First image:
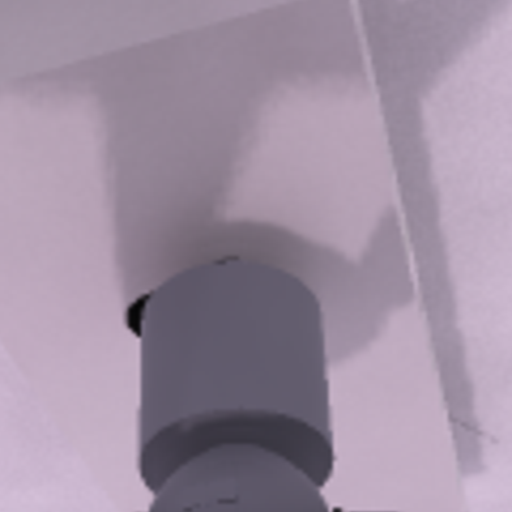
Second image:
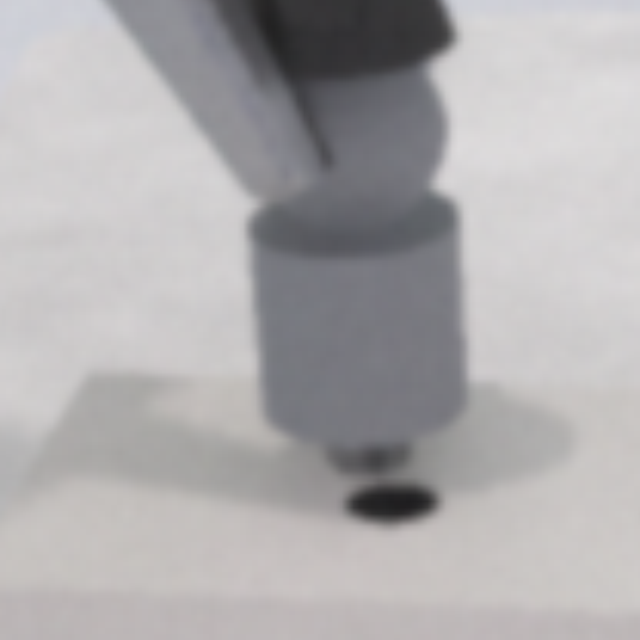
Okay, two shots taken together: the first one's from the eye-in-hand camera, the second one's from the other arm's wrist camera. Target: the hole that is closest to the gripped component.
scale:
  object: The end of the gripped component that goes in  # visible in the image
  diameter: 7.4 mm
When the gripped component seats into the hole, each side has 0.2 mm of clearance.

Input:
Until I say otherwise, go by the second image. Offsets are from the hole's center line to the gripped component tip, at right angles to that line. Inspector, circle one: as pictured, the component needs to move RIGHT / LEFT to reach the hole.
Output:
Right
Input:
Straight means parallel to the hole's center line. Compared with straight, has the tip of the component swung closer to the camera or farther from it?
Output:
farther
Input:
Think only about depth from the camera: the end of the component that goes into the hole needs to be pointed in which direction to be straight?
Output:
Toward the camera
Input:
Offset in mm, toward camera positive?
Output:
-8.1 mm
